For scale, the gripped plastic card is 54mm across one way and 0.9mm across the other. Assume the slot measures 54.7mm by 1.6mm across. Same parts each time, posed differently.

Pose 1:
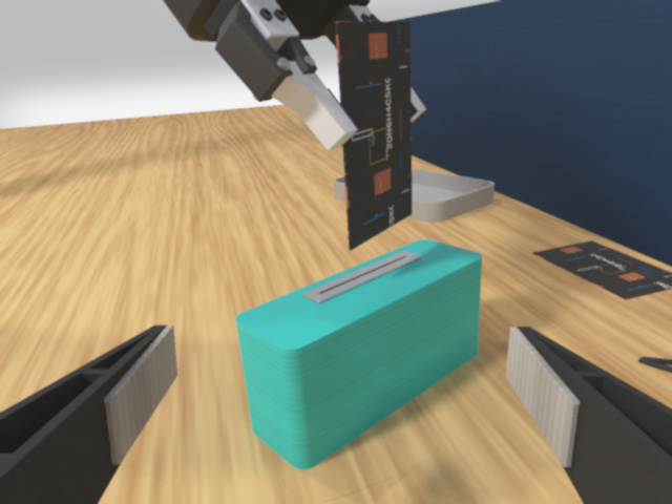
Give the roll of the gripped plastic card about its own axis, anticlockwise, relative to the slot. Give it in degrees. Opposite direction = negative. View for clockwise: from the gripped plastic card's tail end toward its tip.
13
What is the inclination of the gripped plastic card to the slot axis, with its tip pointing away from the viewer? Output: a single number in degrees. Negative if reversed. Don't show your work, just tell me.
0
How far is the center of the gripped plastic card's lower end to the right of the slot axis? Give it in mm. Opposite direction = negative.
8.5
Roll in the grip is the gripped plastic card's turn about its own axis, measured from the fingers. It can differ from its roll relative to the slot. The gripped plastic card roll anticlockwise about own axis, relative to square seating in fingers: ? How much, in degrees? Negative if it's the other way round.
-4

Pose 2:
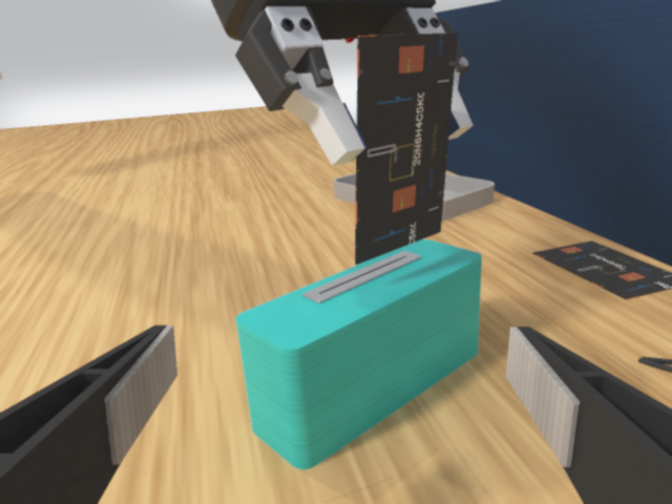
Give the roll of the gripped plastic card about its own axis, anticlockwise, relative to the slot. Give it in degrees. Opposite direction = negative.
-1
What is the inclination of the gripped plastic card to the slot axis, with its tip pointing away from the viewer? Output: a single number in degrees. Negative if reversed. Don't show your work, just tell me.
3
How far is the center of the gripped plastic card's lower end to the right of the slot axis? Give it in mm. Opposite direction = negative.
15.7
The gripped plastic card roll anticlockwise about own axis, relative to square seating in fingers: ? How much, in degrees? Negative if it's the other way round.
0

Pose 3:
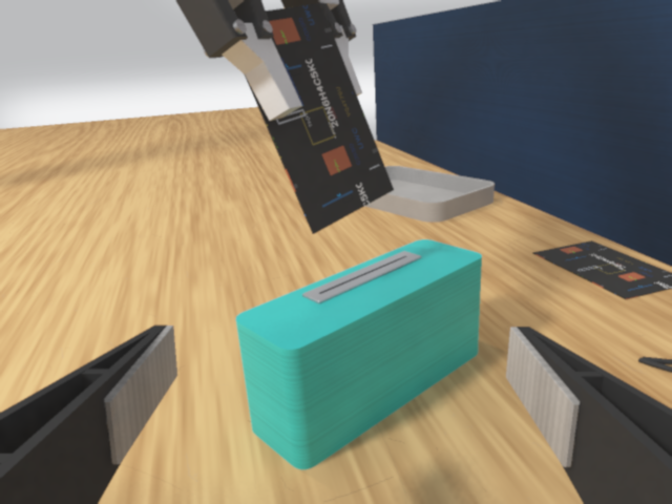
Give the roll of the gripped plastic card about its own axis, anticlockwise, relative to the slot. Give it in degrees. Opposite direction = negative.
6
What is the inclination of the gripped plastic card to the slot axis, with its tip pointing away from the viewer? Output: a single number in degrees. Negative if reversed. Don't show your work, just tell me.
-10
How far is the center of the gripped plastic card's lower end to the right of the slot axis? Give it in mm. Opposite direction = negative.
-2.8
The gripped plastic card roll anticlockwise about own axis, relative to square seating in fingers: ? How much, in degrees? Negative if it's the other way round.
-14

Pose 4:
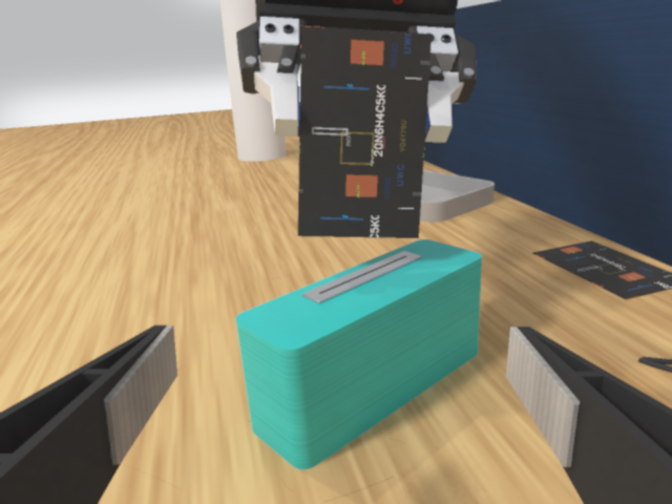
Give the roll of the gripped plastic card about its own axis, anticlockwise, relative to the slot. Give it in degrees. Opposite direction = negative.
-36
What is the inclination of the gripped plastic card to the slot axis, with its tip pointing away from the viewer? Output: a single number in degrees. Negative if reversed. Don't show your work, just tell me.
-11
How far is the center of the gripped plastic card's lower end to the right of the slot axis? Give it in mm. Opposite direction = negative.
-2.4
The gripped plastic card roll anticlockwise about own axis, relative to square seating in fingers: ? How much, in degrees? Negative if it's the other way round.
0

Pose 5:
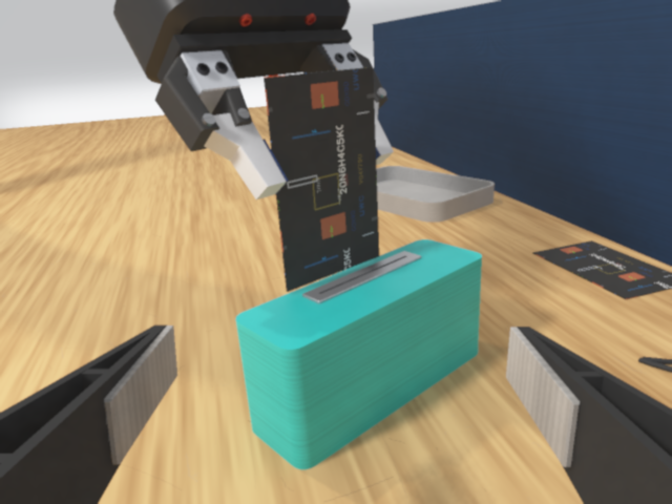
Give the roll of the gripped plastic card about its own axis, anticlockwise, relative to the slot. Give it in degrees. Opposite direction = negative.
-2
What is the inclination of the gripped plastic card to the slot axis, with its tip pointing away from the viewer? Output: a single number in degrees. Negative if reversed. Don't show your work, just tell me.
0
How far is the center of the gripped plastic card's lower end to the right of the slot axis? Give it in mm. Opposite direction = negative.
-13.5
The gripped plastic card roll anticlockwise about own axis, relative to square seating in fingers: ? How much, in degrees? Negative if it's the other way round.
-6
